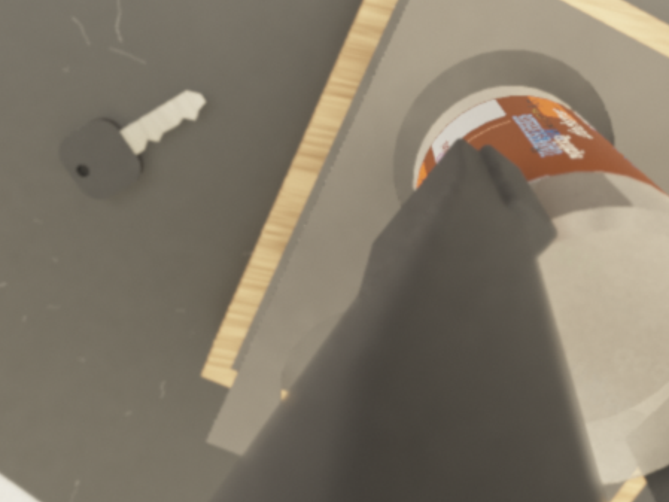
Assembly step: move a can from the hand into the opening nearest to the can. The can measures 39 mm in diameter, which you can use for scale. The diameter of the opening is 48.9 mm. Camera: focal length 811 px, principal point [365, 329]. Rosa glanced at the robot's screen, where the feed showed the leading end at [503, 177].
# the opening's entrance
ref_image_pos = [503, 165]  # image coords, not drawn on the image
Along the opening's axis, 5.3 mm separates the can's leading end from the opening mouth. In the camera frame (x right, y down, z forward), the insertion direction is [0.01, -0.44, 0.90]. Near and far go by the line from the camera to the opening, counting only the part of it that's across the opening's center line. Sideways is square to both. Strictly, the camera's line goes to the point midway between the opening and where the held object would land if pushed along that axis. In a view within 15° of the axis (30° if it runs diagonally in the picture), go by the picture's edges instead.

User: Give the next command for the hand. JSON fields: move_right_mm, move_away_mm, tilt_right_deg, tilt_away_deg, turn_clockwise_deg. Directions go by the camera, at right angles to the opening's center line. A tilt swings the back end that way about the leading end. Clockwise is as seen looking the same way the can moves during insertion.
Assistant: {"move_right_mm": 1.2, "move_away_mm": -0.7, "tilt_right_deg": 0, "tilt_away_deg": 0, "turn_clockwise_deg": 0}
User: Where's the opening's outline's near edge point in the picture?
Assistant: [452, 66]
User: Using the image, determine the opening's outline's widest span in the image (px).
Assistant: 228
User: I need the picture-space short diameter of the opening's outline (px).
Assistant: 211
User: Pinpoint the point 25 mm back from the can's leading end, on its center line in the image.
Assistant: [522, 213]
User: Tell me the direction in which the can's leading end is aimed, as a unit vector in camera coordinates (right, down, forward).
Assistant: [0.01, -0.44, 0.90]
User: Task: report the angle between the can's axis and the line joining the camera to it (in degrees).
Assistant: 18
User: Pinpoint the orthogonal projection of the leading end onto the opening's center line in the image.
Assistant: [506, 171]
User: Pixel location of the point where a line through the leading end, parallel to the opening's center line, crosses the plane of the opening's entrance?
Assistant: [500, 170]
